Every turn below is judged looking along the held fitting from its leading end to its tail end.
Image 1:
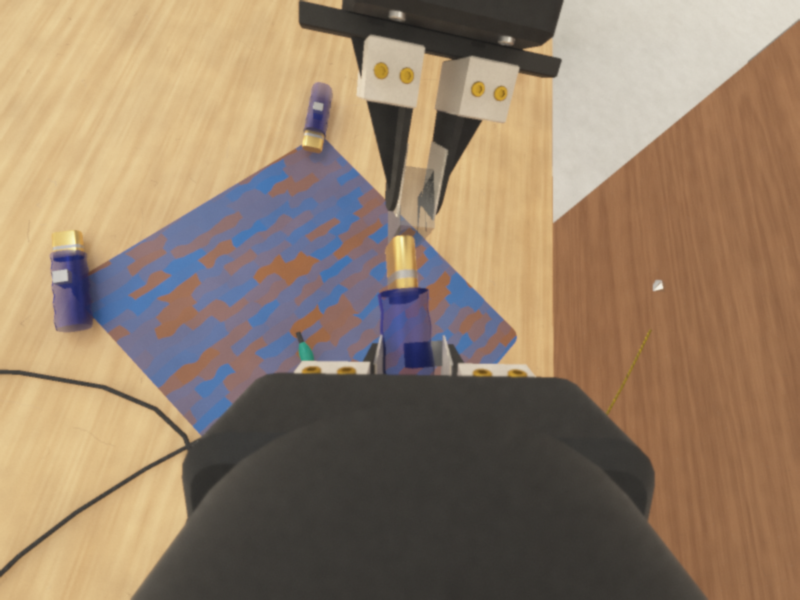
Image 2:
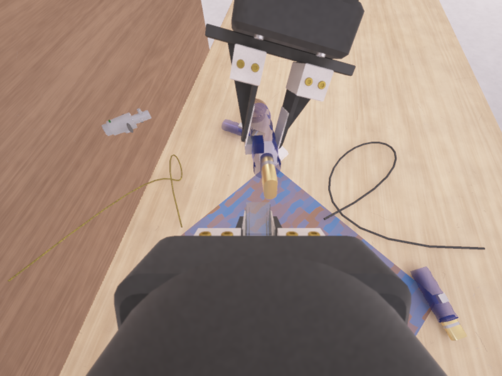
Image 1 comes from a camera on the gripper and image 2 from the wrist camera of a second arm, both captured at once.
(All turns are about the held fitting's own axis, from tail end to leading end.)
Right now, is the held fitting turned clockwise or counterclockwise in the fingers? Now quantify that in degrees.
15.7° counterclockwise
